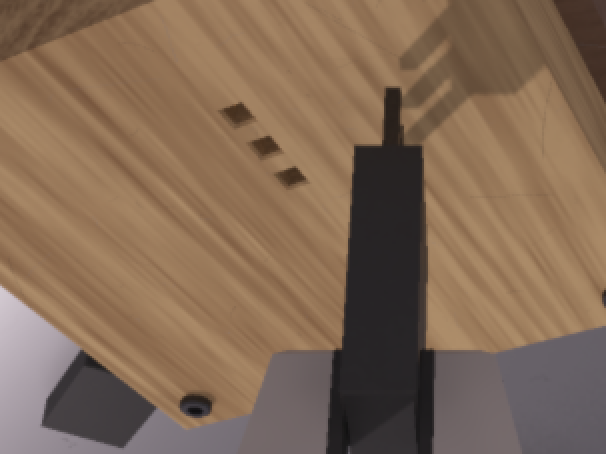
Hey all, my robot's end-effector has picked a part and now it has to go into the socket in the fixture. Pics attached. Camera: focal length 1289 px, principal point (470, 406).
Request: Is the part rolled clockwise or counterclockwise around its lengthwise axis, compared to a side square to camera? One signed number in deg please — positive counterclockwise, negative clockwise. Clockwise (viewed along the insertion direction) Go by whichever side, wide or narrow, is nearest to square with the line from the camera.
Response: 4
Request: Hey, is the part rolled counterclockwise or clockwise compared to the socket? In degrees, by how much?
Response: clockwise, 24 degrees
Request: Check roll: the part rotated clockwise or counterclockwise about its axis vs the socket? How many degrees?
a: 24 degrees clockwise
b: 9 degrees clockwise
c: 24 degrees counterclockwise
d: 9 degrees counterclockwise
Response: a
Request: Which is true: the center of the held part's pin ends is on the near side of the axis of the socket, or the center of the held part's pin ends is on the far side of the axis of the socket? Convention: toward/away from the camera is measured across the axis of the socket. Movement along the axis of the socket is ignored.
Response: near side
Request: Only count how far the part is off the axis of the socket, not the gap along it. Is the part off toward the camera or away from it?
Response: toward
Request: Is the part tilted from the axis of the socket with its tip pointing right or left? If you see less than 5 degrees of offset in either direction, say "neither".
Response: neither
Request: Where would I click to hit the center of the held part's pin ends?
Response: (396, 130)
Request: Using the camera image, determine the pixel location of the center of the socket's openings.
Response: (265, 147)
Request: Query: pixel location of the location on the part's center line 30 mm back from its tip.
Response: (385, 392)
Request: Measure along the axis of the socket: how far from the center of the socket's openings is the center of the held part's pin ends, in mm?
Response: 1.9 mm
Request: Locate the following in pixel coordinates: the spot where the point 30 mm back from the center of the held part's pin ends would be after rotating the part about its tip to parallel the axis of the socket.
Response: (385, 392)
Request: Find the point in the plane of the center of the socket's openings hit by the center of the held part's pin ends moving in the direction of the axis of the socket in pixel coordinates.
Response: (396, 116)
